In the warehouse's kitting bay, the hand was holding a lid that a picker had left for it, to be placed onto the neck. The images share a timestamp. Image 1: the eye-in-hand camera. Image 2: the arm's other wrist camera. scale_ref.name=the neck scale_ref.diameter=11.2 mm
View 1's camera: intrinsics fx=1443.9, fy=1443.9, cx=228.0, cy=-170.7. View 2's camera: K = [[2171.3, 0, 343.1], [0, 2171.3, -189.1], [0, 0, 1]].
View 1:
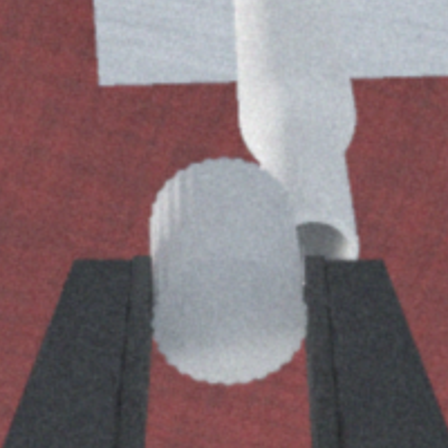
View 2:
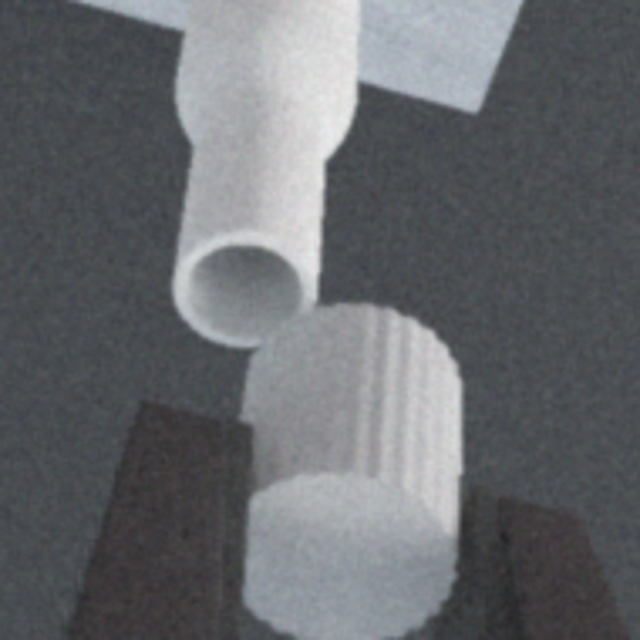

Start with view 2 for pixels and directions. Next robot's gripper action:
Shift the lid 9 mm left and 8 mm closer to the camera. Then push it straight on.
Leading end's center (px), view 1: [222, 218]
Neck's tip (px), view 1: [312, 252]
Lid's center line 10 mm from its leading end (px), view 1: [226, 272]
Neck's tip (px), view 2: [244, 291]
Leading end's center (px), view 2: [353, 387]
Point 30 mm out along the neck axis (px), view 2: [214, 577]
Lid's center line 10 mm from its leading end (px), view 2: [346, 477]
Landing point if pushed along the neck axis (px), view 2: [353, 383]
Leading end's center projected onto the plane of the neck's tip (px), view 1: [222, 215]
